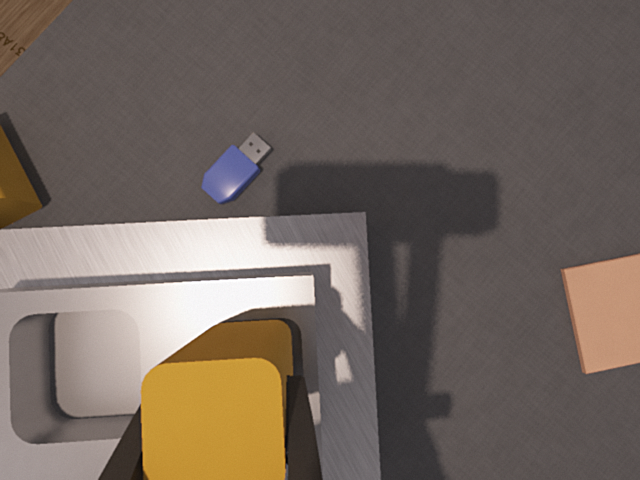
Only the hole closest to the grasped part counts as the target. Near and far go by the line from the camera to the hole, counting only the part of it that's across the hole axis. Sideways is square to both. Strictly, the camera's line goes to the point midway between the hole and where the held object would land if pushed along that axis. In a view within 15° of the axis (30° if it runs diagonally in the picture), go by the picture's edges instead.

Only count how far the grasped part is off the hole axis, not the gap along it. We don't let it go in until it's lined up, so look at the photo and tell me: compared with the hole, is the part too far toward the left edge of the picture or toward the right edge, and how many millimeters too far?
Toward the left edge, 3 mm
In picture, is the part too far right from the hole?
No
